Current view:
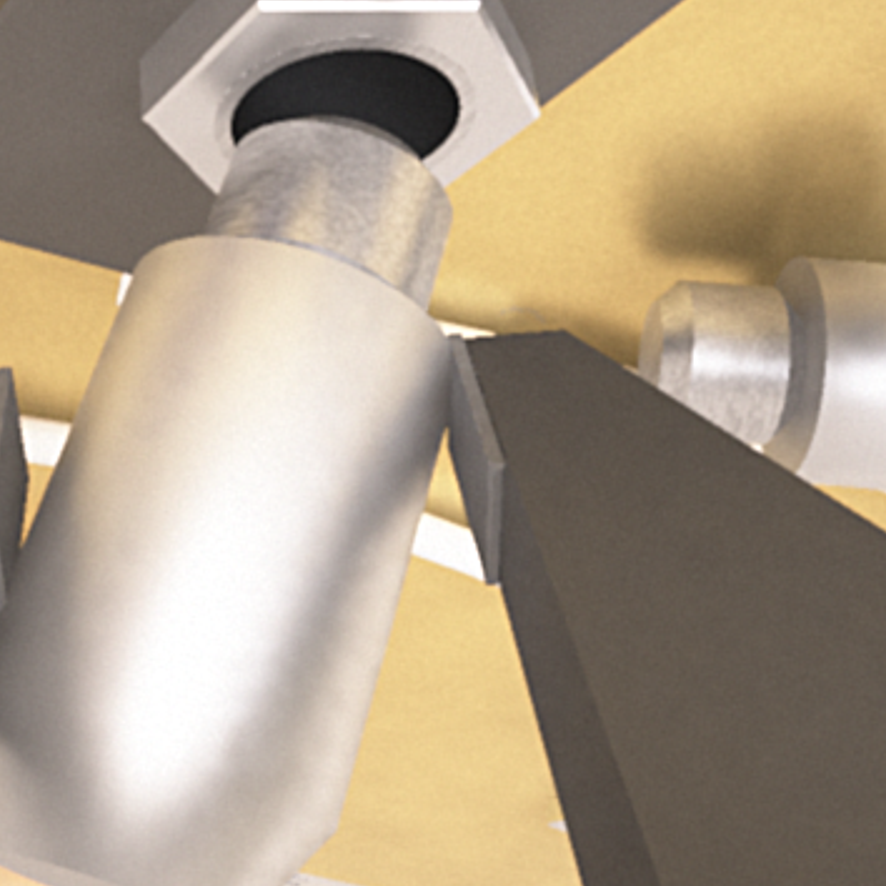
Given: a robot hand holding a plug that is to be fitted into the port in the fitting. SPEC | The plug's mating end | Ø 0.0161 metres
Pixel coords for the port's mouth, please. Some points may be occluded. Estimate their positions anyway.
[345, 121]
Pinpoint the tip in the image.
[350, 166]
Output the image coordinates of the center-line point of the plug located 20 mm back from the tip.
[267, 413]
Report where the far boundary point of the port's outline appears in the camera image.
[353, 184]
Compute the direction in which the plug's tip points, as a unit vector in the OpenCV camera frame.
[0.29, -0.84, 0.47]
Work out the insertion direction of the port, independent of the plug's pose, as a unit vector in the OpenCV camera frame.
[-0.09, -0.87, 0.48]
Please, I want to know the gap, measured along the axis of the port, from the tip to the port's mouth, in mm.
3.3
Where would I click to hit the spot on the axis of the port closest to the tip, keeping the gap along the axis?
[350, 160]
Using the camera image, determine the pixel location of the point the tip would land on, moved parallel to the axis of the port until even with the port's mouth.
[345, 128]
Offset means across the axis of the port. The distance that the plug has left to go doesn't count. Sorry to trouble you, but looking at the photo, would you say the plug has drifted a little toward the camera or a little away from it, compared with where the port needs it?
away
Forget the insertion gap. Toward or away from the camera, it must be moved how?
Toward the camera
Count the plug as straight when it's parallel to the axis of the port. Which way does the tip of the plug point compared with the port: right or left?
Right
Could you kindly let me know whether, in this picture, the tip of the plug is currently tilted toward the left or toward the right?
The tip is tilted toward the right.
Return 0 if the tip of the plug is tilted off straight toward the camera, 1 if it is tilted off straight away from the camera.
1
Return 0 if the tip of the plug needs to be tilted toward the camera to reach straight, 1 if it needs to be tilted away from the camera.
0
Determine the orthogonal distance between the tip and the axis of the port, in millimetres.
0.8
